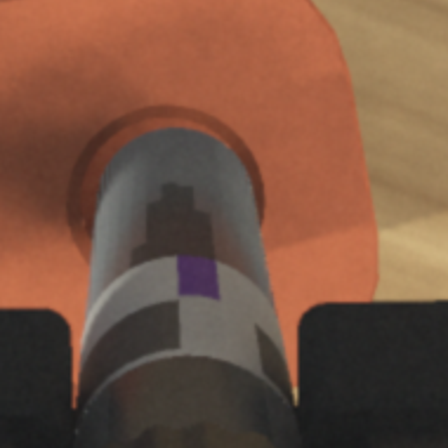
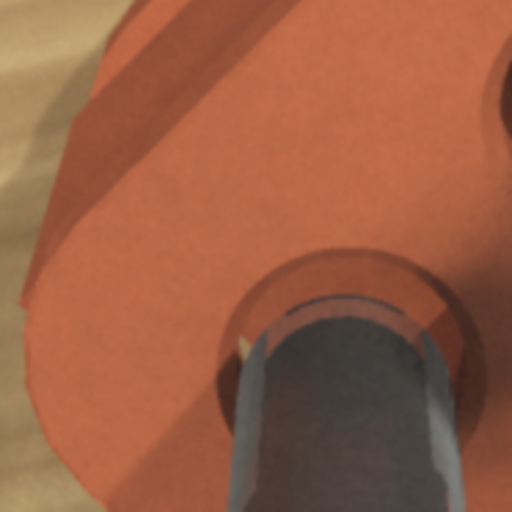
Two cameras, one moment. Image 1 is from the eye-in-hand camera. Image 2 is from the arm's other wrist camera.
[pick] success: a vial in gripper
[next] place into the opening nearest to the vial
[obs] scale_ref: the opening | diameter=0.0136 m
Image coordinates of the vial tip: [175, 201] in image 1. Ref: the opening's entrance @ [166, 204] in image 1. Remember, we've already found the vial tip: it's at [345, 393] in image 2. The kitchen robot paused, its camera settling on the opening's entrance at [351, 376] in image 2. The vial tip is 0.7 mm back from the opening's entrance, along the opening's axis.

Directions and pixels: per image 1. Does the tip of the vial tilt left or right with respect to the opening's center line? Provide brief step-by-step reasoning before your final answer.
Tip at [175, 201]
30 mm back along its center line: [180, 321]
If it were straight, that would be at [208, 289]
The difference has a component of 27.6 px left
At about 15.44 px/mm, that's 27.6 / 15.44 = 1.8 mm
Its rear end leans asin(1.8 / 30) = 3° that way, so its tip points right
Answer: right
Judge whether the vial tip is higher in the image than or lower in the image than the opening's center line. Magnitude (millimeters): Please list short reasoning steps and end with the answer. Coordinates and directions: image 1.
Tip at [175, 201], opening at [166, 204]
Gap along the axis ≈ 0.7 mm
Pushed straight in, it lands at [174, 199]
Its miss has a component of 4.4 px toward the top of the picture
Scale that way ≈ 12.35 px/mm
Offset = 4.4 / 12.35 = 0.4 mm
Answer: 0.4 mm higher
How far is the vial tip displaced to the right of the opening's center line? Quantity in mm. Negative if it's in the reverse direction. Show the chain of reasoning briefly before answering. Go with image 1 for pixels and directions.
Tip at [175, 201], opening at [166, 204]
Gap along the axis ≈ 0.7 mm
Pushed straight in, it lands at [174, 199]
Its miss has a component of 8.4 px right
Scale that way ≈ 12.54 px/mm
Offset = 8.4 / 12.54 = 0.7 mm
Answer: +0.7
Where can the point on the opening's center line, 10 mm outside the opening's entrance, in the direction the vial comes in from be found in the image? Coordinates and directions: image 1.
[175, 229]
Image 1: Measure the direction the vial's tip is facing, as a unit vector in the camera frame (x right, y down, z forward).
[0.00, -0.30, 0.95]
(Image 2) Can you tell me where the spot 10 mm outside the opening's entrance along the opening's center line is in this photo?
[350, 473]
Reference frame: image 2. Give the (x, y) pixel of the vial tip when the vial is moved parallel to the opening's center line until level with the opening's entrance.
[345, 387]
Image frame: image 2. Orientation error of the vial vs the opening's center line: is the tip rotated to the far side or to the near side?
far side
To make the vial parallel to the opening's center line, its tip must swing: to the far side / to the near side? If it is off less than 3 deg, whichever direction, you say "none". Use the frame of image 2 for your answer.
near side
